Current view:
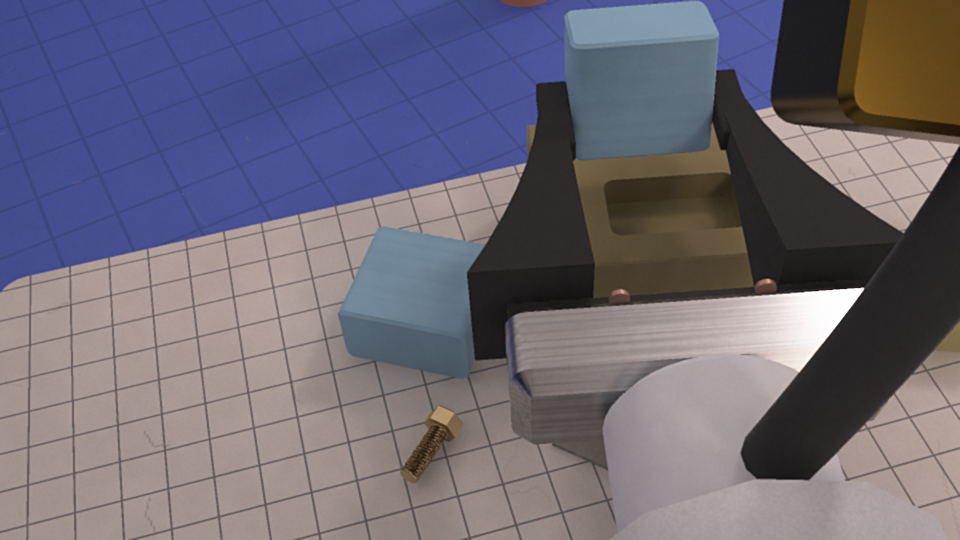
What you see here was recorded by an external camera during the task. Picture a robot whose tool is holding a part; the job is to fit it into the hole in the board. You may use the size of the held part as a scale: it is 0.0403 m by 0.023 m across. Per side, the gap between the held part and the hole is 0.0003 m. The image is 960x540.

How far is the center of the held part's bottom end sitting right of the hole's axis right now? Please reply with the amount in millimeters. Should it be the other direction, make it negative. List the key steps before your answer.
Leading end at (636, 136), hole at (673, 203)
Gap along the axis ≈ 19.0 mm
Pushed straight in, it lands at (632, 182)
Its miss has a component of 43.0 px left
Scale that way ≈ 3.27 px/mm
Offset = 43.0 / 3.27 = 13.1 mm
Answer: -13.1

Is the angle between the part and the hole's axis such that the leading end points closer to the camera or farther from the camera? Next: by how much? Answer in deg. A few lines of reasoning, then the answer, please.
Leading end at (636, 136)
30 mm back along its center line: (639, 45)
If it were straight, that would be at (642, 56)
The difference has a component of 11.9 px farther from the camera
At about 2.25 px/mm, that's 11.9 / 2.25 = 5.3 mm
Its upper end leans asin(5.3 / 30) = 10° that way, so its leading end points closer to the camera
Answer: 10° closer

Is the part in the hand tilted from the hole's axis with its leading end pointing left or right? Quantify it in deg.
3° right

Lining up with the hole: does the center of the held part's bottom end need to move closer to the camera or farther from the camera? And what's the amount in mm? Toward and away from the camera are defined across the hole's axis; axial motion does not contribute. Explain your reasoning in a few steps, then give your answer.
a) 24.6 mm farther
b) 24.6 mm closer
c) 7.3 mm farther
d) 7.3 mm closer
Leading end at (636, 136), hole at (673, 203)
Gap along the axis ≈ 19.0 mm
Pushed straight in, it lands at (632, 182)
Its miss has a component of 16.9 px farther from the camera
Scale that way ≈ 2.3 px/mm
Offset = 16.9 / 2.3 = 7.3 mm
Answer: d

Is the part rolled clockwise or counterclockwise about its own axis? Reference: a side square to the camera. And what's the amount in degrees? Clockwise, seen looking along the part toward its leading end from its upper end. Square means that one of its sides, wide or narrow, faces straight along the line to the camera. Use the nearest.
10° counterclockwise

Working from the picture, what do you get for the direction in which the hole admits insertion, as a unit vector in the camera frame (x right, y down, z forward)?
[0.05, 0.65, 0.76]

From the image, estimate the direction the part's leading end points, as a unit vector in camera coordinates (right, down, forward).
[0.07, 0.78, 0.63]
